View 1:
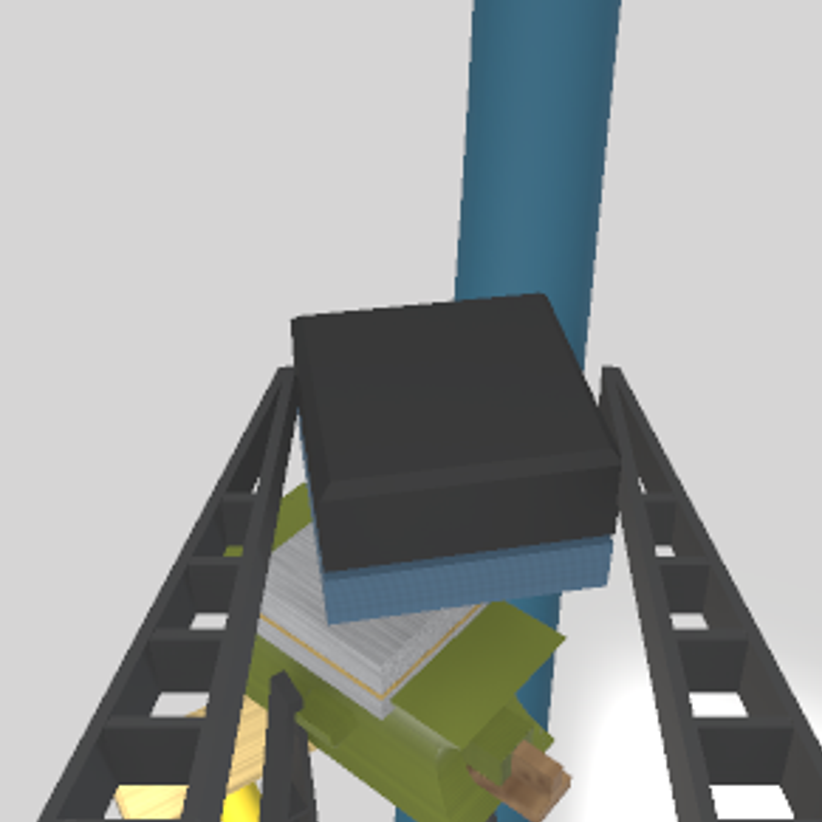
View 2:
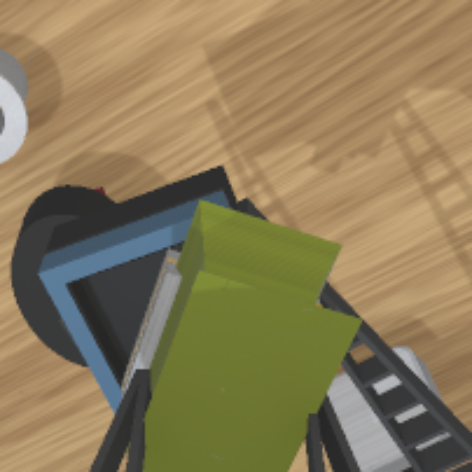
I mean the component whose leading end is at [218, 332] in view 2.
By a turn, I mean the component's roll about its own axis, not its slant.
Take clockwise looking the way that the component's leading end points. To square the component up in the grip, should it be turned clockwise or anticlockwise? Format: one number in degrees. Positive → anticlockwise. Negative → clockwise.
18.7

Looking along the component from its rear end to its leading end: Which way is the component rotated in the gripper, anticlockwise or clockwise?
Clockwise
